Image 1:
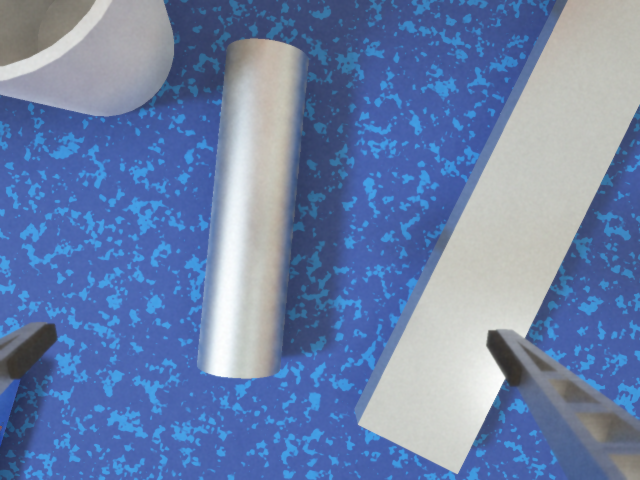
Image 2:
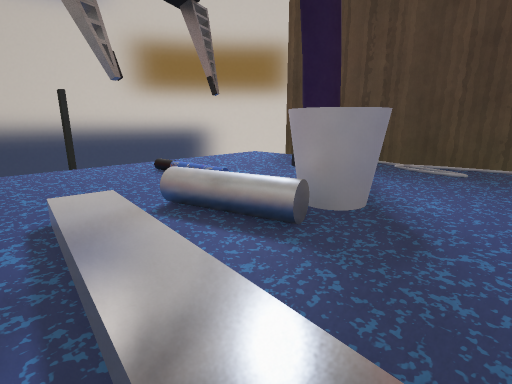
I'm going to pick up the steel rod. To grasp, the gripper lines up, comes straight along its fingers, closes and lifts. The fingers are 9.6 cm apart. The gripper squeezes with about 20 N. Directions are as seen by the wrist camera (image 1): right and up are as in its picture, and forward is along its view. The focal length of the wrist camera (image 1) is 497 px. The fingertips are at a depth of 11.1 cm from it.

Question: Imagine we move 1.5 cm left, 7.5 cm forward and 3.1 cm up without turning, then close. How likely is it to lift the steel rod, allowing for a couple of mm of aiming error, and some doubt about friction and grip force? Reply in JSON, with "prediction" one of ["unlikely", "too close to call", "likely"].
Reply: {"prediction": "too close to call"}

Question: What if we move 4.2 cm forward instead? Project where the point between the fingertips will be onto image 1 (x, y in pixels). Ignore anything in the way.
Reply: (285, 308)

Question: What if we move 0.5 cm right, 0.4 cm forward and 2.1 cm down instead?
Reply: (295, 421)

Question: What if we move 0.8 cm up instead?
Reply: (272, 297)
